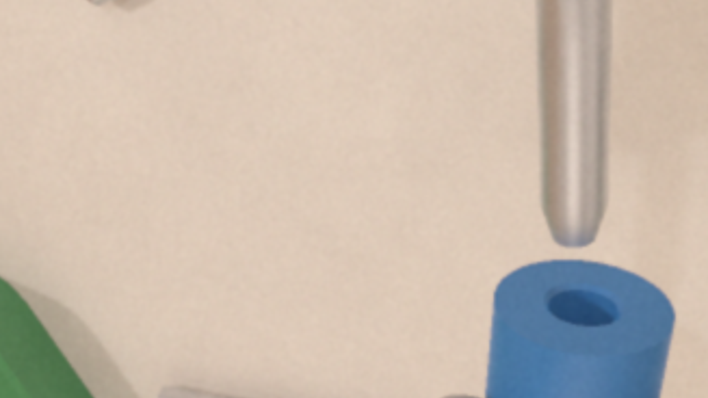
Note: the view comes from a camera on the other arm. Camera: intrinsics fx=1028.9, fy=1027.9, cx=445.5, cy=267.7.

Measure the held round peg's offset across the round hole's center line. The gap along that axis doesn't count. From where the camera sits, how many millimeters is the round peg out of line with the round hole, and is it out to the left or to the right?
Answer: 2.3 mm, to the left
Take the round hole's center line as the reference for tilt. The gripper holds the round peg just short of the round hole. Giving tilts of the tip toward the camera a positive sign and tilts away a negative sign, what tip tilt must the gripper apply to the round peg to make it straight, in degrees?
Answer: +6°
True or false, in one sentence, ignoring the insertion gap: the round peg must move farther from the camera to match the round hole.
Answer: True, it must move farther from the camera.
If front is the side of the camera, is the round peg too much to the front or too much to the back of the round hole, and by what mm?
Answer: Too much to the front, 2.0 mm.
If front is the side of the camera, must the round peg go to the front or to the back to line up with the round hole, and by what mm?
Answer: To the back, 2.0 mm.
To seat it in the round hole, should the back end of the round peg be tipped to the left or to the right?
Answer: right
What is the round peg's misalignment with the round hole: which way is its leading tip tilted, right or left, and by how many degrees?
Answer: Right, 6 degrees
